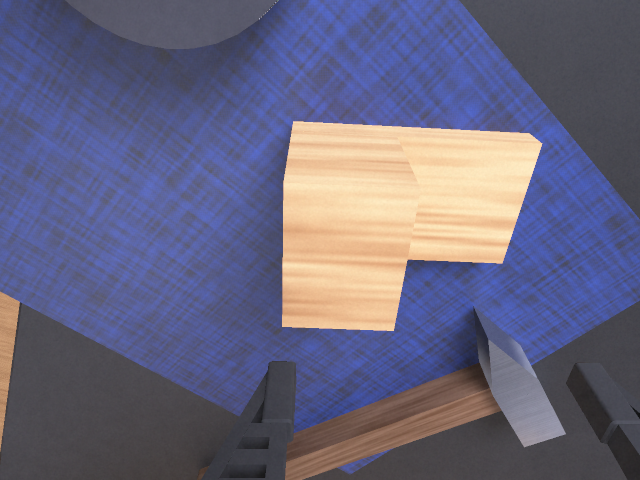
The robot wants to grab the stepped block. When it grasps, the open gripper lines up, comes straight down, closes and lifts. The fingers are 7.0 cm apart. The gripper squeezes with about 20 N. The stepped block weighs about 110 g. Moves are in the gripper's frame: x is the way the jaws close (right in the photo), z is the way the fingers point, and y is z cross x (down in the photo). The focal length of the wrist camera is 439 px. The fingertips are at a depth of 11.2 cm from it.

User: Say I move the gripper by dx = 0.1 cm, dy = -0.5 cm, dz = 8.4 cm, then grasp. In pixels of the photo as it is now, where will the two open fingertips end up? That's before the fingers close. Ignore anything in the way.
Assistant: [308, 202] and [477, 203]

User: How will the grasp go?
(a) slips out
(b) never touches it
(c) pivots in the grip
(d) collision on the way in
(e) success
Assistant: d

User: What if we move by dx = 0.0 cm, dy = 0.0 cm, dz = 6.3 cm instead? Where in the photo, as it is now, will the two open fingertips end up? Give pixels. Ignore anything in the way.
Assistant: [303, 240] and [488, 241]

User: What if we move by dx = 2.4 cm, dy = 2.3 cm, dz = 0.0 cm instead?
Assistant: [381, 426] and [627, 427]

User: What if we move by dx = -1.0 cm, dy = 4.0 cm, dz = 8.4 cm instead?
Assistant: [283, 287] and [433, 288]
